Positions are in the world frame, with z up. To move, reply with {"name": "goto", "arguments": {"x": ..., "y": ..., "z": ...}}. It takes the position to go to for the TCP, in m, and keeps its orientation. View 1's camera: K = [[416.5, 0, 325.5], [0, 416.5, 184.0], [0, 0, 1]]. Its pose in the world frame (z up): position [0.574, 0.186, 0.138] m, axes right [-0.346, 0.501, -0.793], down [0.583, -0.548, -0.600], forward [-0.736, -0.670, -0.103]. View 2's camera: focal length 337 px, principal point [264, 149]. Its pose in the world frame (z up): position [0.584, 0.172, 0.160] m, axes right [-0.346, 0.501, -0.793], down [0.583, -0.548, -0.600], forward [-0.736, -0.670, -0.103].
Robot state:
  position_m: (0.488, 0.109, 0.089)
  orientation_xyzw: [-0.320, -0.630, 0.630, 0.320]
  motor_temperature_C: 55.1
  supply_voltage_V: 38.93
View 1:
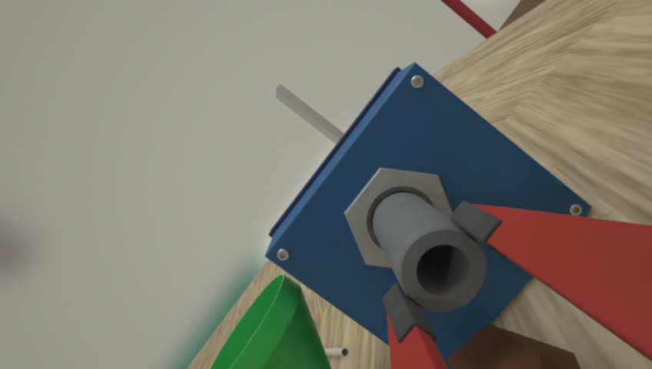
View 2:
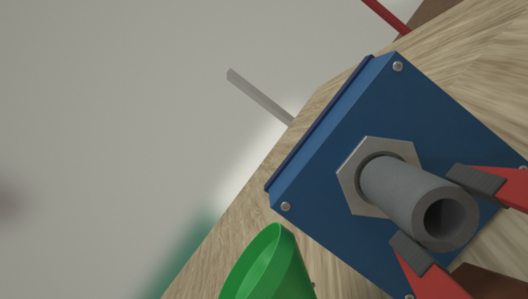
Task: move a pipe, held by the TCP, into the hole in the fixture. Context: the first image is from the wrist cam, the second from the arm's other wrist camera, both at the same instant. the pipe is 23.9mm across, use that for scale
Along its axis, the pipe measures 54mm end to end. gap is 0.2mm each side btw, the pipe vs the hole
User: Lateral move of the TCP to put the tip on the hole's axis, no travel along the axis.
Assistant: {"name": "goto", "arguments": {"x": 0.488, "y": 0.109, "z": 0.089}}
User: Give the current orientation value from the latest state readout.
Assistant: [-0.320, -0.630, 0.630, 0.320]
